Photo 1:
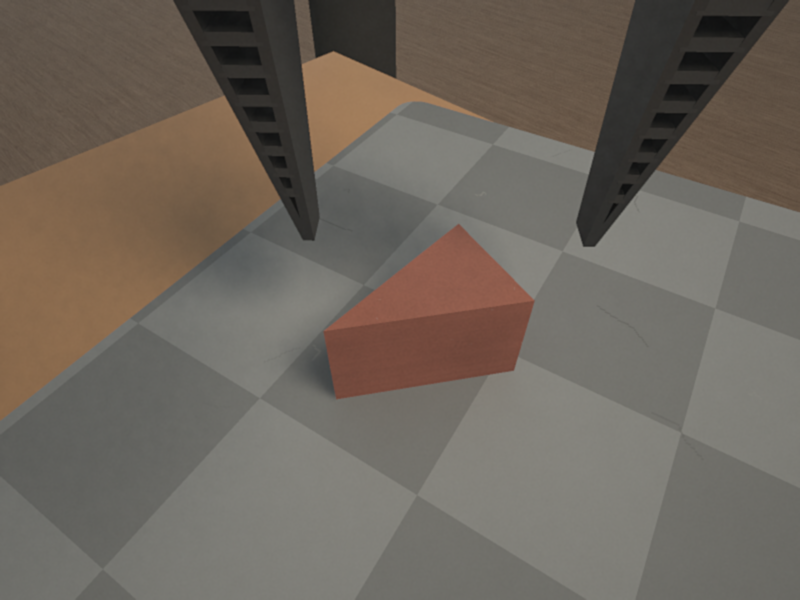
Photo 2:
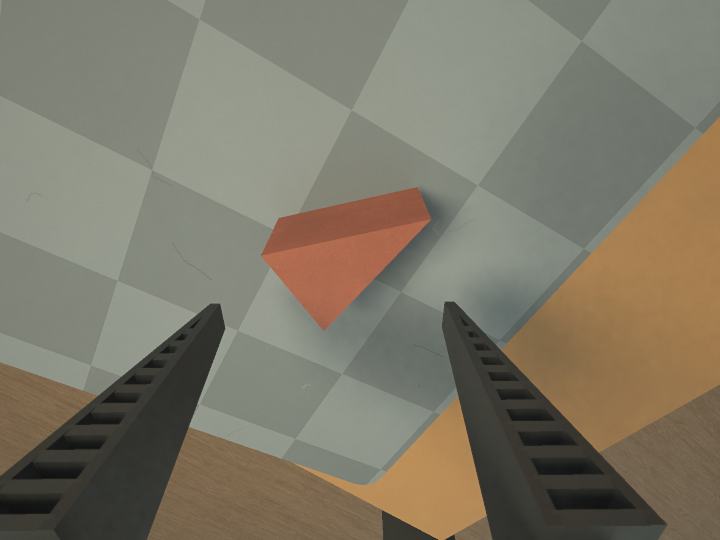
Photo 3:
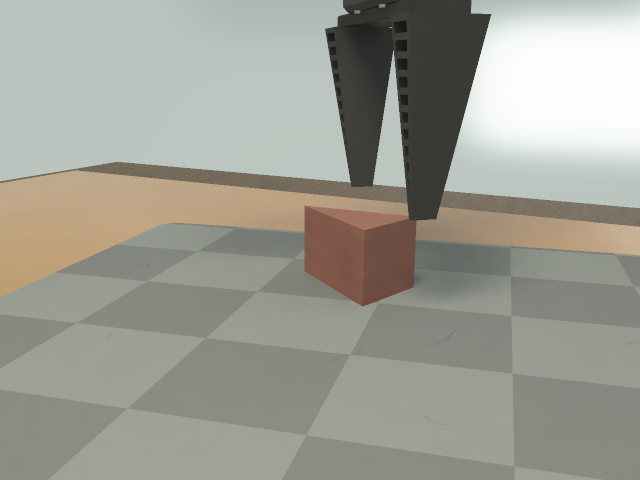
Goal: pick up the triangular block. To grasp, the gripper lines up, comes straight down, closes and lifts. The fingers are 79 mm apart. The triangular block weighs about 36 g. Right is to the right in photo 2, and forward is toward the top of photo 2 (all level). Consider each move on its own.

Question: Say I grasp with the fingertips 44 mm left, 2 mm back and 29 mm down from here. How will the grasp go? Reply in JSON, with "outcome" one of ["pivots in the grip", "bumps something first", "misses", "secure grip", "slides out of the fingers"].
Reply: {"outcome": "bumps something first"}

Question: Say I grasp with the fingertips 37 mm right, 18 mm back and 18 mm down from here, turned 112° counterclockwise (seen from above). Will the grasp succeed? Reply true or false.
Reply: false

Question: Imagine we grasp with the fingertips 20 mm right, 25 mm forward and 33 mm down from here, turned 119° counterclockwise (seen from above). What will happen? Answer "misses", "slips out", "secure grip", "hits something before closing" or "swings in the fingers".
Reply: secure grip

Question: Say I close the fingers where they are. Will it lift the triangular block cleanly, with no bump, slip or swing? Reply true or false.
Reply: false

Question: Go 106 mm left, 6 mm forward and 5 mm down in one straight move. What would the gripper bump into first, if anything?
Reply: Nothing

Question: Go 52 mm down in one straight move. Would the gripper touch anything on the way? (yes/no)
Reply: yes
